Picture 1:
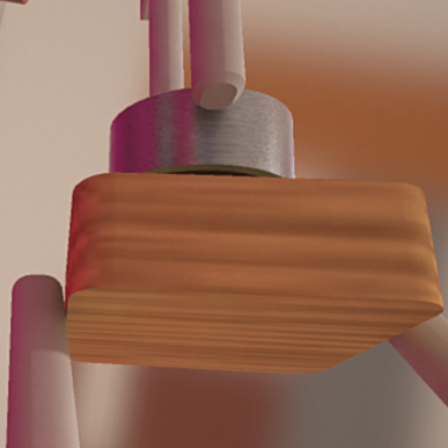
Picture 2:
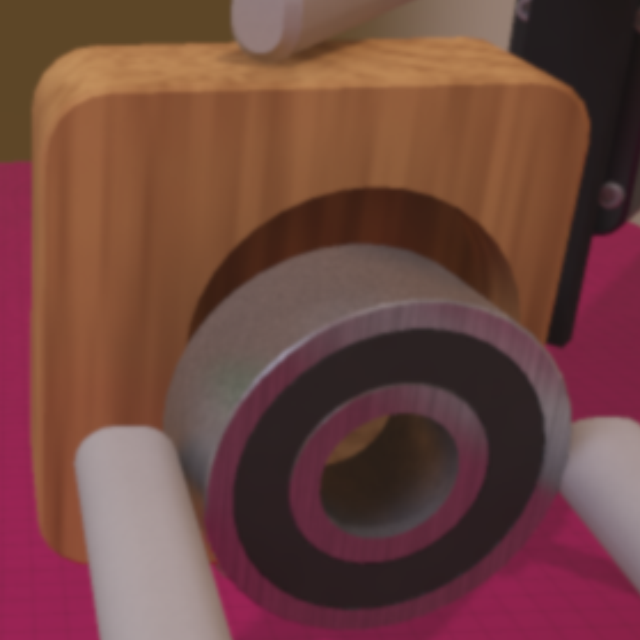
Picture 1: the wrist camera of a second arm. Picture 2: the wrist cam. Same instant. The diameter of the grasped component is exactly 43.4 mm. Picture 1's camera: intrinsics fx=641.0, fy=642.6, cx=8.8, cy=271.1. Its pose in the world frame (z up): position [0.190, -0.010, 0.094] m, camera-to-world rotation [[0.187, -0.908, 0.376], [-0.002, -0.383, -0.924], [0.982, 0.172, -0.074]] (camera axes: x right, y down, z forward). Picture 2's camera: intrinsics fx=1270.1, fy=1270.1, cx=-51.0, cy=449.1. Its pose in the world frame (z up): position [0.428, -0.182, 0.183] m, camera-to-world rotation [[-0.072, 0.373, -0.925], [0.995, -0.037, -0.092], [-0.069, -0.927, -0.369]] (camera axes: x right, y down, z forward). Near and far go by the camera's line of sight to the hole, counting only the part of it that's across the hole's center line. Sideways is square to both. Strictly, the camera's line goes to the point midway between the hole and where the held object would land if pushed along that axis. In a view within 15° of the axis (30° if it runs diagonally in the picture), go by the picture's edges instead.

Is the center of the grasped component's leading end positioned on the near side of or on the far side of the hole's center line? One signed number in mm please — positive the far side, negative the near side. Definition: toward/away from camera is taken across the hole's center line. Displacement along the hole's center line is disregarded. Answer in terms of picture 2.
0.6
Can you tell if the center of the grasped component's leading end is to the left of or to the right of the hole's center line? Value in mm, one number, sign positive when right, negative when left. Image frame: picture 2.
-6.1
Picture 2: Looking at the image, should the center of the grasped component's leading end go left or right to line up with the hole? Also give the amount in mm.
6.1 mm right
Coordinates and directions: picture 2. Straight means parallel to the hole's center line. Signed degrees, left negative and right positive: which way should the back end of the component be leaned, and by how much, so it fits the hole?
-6°
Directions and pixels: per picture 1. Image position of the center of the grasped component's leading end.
(197, 198)
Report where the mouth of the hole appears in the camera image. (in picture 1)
(220, 228)
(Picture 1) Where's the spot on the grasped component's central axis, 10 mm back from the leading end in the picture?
(197, 159)
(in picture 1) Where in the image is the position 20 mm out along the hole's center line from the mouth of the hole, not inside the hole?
(216, 152)
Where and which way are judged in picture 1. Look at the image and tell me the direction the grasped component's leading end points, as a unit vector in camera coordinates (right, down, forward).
[-0.07, 0.97, -0.22]
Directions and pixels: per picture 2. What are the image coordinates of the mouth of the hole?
(351, 347)
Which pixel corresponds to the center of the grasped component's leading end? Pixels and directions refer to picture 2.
(330, 407)
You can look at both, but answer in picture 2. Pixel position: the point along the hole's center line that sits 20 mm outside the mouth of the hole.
(395, 416)
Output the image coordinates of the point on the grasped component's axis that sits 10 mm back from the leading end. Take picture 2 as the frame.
(361, 444)
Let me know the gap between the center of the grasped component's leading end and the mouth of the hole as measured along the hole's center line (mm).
10.0
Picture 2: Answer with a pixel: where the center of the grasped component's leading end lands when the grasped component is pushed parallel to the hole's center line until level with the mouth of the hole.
(311, 373)
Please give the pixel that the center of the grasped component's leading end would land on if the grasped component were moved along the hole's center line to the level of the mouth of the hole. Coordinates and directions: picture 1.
(198, 236)
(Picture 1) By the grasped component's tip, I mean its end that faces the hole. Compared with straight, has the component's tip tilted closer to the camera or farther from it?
Farther from the camera.
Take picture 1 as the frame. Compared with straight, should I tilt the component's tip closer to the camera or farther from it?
Closer to the camera.
